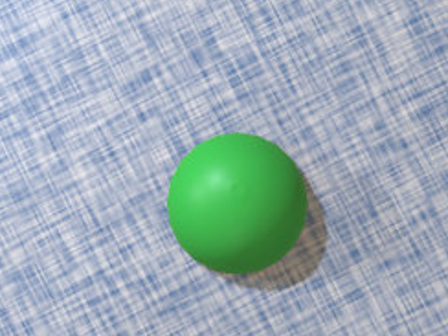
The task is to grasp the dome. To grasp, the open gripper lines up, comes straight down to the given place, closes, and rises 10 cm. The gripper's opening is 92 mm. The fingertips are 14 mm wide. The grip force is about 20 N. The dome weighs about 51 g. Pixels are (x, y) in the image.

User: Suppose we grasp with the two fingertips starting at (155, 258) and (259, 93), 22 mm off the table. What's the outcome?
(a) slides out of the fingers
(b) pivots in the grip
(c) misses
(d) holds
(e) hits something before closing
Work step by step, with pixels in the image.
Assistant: Way in: clear.
The fingers overlap it by 11 mm from their tips.
They meet a corner or a slope.
That's too steep for friction to hold.
Answer: a
